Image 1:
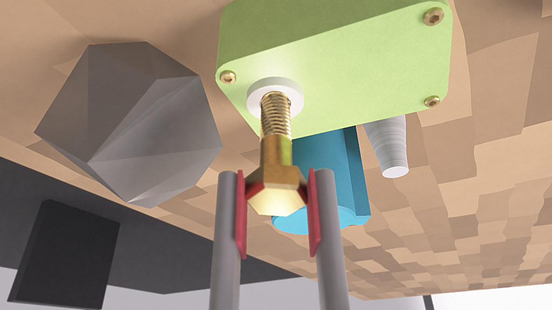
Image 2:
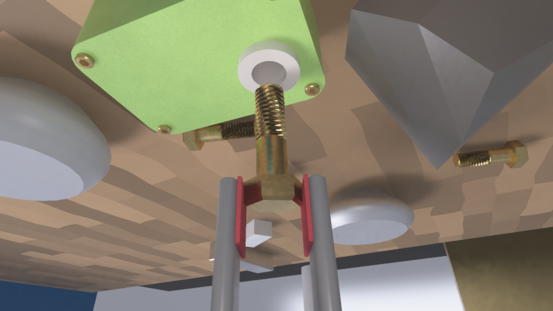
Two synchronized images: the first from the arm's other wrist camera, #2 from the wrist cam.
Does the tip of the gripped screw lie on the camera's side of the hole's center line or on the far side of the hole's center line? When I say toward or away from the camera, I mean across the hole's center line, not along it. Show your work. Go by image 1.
Image 1: tip at (275, 101), hole at (275, 104)
Image 2: tip at (269, 91), hole at (269, 74)
Let g be the gap along the axis, d the offset away from image 1's camera, and s the offset to the right in image 1
s ≈ 0.0 mm
In image 1 it looks -1.2 mm out along the axis: 0.78 g + 0.62 d = -1.2
In image 2 it looks 5.5 mm out along the axis: 0.7 g - 0.72 d + 0.01 s = 5.5
Solving: g = 2.6 mm, d = -5.2 mm
=> camera's side
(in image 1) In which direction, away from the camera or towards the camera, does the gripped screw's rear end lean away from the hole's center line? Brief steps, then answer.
Tip at (275, 101)
30 mm back along its center line: (276, 173)
If it were straight, that would be at (277, 180)
The difference has a component of 6.4 px towards the camera
At about 1.54 px/mm, that's 6.4 / 1.54 = 4.2 mm
Its rear end leans asin(4.2 / 30) = 8° that way, so its tip points away from the camera
=> towards
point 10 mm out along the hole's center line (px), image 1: (275, 127)
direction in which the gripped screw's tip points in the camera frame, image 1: [-0.01, -0.78, 0.63]
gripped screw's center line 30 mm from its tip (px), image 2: (272, 175)
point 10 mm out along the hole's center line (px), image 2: (269, 97)
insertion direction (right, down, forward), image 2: [-0.03, -0.86, 0.52]
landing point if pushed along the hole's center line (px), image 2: (269, 85)
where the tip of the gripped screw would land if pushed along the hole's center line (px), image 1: (275, 95)
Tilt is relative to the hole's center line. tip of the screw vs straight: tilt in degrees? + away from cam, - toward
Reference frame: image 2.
-8°
